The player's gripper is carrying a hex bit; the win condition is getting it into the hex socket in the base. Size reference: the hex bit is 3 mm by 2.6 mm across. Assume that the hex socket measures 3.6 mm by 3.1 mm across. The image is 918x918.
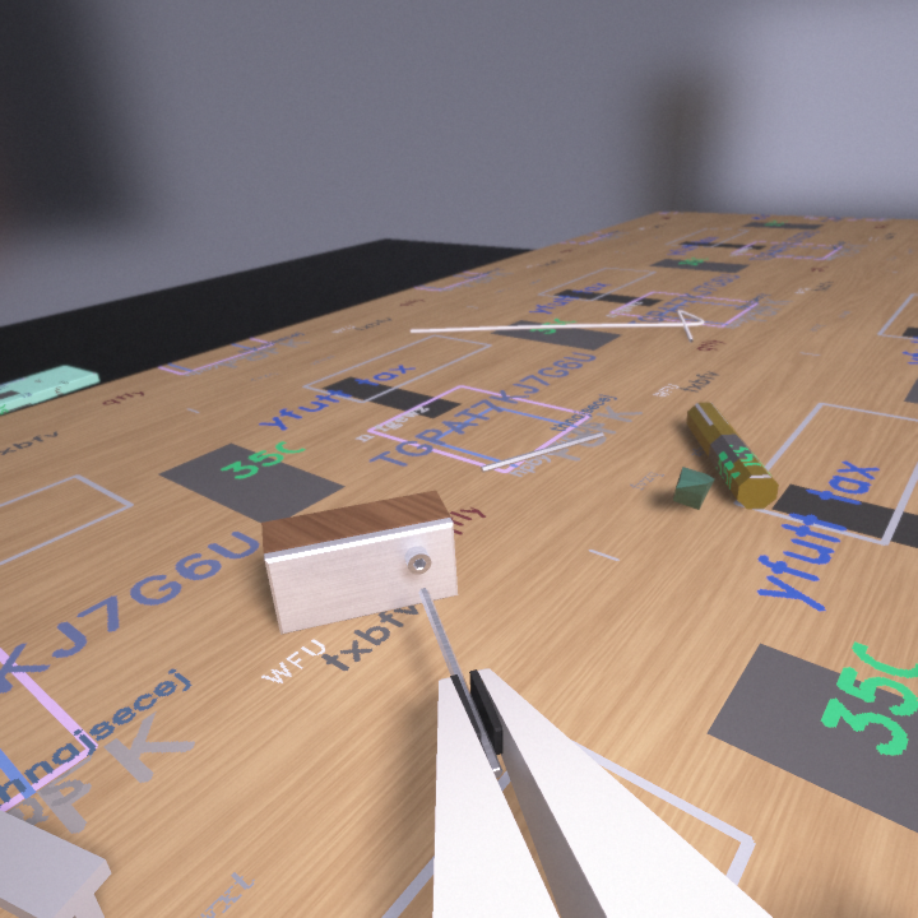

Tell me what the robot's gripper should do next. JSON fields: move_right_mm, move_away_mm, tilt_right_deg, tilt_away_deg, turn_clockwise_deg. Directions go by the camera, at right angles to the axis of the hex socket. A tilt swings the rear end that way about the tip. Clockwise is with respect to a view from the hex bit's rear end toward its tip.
{"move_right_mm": 2.0, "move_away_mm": -0.4, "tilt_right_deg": 0, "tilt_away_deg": 0, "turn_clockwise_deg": -1}
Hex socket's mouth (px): (419, 564)
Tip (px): (423, 591)
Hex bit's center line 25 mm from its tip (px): (445, 646)
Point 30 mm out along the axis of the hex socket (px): (444, 624)
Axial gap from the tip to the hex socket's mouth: 13 mm
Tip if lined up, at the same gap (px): (429, 587)
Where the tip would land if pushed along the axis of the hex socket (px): (413, 567)
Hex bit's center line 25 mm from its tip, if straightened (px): (445, 646)
